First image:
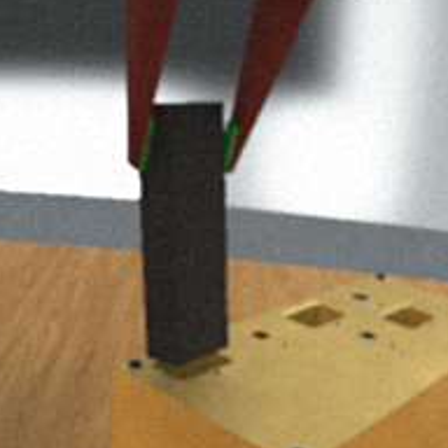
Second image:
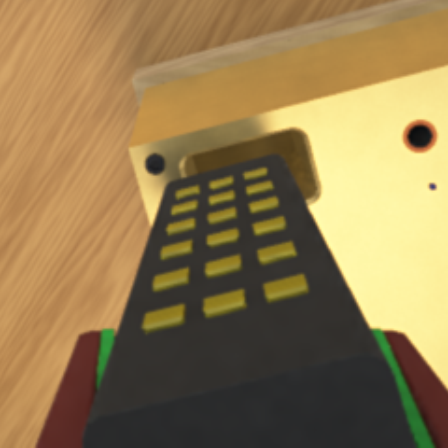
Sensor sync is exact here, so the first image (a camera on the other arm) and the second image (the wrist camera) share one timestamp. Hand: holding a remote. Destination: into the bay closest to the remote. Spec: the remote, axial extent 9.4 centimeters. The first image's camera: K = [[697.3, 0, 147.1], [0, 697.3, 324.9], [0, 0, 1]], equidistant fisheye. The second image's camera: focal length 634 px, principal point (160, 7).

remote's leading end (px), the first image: (188, 351)
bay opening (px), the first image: (193, 360)
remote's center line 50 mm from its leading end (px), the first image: (184, 223)
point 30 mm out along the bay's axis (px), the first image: (200, 290)
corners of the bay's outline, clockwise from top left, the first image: (148, 362), (203, 343), (236, 359), (182, 380)
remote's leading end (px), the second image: (231, 203)
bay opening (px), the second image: (250, 178)
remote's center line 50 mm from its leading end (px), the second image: (238, 287)
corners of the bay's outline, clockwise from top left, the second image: (180, 159), (302, 128), (320, 198), (200, 228)
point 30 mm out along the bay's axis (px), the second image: (265, 233)
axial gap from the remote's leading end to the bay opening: 0.66 cm
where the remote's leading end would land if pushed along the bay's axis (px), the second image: (230, 192)
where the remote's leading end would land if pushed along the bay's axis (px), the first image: (186, 366)
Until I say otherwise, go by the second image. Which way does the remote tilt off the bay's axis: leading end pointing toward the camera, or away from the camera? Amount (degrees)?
away, 8°
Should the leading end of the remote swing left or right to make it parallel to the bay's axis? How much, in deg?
left, 1°
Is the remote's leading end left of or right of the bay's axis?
left
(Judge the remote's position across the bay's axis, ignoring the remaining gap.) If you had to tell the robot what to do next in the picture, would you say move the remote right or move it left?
I'd say move it right.
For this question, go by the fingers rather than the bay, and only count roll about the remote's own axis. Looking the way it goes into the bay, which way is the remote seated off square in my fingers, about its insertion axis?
Counterclockwise
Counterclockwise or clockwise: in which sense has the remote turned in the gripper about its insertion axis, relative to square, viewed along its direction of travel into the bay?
Counterclockwise
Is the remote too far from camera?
Yes
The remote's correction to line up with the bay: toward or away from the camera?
Toward
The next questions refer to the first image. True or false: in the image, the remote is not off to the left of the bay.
False
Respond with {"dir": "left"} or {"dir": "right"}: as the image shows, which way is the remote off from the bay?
{"dir": "left"}
